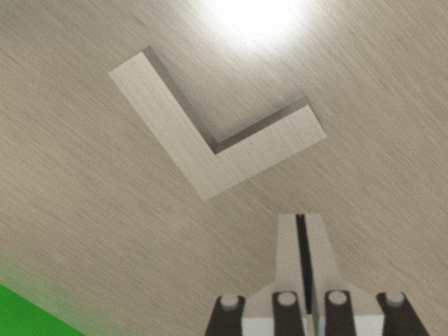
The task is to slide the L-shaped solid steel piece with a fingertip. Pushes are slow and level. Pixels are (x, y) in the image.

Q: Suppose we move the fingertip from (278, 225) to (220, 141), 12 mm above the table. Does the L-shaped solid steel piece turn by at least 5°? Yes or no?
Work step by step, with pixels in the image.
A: In the image, it goes mostly up.
The center of mass is at (215, 132).
The push's line passes through the center of mass.
Pushing up, through the center of mass, slides it with almost no turn.
Answer: No
